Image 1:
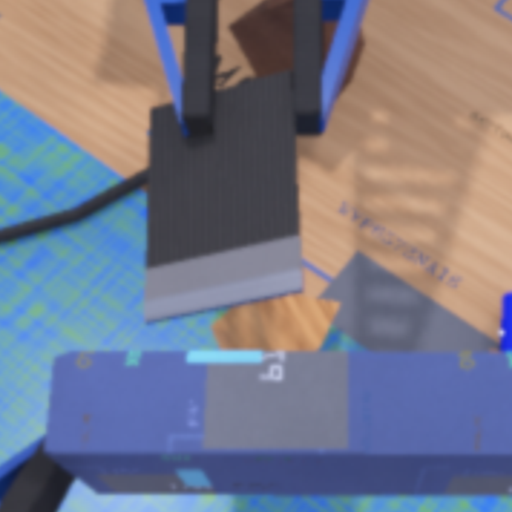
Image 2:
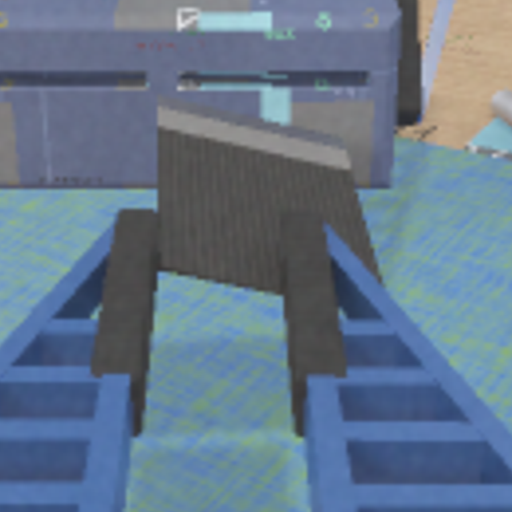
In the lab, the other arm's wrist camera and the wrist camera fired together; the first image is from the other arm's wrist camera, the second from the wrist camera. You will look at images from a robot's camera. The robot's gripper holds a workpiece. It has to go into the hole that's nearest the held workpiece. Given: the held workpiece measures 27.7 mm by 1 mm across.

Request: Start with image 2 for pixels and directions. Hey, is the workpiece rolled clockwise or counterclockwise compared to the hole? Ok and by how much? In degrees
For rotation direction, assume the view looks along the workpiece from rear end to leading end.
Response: 16° clockwise

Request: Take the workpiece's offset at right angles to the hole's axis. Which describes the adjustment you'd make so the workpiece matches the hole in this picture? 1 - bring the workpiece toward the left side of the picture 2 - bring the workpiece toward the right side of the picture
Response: 2

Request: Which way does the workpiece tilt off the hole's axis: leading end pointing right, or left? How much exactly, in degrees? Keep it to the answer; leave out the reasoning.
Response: 4° left

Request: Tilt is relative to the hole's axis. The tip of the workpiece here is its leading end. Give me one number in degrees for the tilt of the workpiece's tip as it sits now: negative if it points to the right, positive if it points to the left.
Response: +4°

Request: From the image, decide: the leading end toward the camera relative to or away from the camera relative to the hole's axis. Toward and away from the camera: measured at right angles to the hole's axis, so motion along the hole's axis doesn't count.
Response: Away

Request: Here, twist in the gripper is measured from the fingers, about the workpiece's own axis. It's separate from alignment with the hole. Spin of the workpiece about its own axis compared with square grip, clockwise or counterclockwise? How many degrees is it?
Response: 15° clockwise

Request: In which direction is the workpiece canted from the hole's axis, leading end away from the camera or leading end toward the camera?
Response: Toward

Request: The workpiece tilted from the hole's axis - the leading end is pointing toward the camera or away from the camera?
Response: Toward
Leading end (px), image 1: (222, 307)
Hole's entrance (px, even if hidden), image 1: (195, 369)
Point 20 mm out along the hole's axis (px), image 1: (201, 253)
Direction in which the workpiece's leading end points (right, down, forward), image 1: [0.06, 0.93, -0.36]
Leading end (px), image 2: (250, 119)
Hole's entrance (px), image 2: (273, 80)
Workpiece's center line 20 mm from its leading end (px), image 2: (260, 187)
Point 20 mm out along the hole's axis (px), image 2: (276, 128)
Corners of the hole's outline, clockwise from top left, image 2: (178, 72), (369, 72), (369, 87), (178, 87)
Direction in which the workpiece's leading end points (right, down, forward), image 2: [-0.06, -0.52, 0.85]
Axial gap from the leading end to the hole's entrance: 11.4 mm
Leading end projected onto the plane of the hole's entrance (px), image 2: (250, 92)
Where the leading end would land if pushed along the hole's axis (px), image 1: (219, 374)

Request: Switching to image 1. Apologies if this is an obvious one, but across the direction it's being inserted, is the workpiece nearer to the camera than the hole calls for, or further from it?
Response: further

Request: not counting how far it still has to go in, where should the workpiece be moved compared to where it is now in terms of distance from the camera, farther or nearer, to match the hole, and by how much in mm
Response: nearer, 1.4 mm
